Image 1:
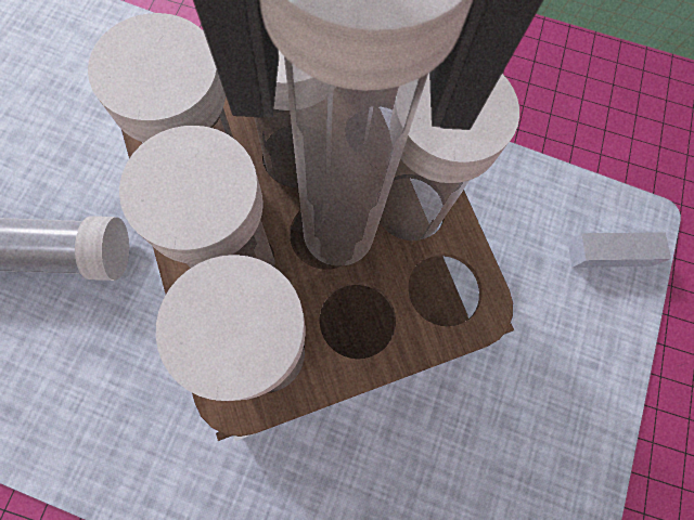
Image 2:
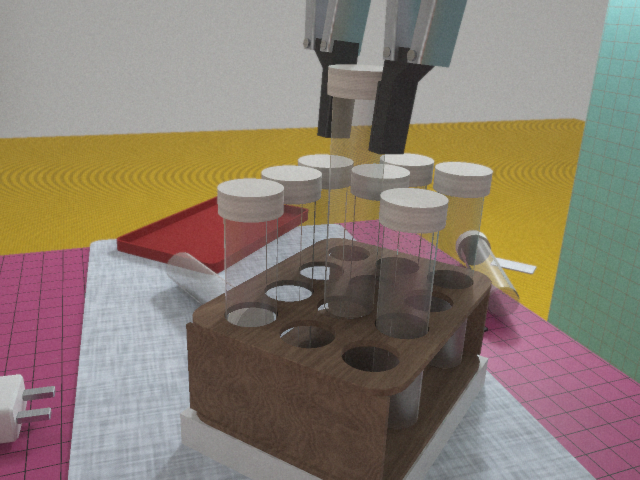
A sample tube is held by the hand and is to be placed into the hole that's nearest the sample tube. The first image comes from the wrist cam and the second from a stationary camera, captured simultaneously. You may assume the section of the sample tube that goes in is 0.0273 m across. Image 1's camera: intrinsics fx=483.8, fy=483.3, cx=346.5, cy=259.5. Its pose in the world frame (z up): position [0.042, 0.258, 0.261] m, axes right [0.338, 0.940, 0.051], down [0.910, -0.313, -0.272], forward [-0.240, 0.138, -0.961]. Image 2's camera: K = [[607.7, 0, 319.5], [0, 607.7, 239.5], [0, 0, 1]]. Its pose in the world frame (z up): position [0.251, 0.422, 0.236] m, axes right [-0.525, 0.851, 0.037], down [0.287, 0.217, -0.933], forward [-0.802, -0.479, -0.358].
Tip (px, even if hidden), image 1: (338, 233)
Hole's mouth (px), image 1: (326, 234)
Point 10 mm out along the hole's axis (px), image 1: (326, 225)
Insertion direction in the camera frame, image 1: [-0.05, 0.27, 0.96]
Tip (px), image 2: (348, 307)
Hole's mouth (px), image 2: (342, 306)
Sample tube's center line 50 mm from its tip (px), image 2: (353, 221)
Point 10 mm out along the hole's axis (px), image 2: (343, 290)
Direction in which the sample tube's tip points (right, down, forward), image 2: [-0.04, 0.93, 0.36]
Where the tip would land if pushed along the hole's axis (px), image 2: (348, 310)
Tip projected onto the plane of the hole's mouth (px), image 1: (338, 234)
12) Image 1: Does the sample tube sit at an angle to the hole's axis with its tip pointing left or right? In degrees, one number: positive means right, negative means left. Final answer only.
0
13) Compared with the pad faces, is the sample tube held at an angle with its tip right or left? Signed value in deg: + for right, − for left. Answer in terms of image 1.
0
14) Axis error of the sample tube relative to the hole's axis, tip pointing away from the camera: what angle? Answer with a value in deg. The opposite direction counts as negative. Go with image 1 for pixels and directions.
0
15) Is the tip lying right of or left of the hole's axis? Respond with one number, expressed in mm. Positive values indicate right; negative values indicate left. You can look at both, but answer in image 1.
5
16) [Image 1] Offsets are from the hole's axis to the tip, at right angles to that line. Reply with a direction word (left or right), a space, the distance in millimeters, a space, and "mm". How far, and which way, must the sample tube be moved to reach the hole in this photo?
left 5 mm
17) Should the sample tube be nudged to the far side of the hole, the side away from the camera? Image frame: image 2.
Yes
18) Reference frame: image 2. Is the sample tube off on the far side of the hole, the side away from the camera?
No
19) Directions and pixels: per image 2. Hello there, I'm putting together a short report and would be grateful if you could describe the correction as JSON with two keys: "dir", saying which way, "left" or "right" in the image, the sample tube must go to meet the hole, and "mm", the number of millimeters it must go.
{"dir": "left", "mm": 3}
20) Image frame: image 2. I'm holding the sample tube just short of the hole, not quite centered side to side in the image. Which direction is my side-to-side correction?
Leftward.
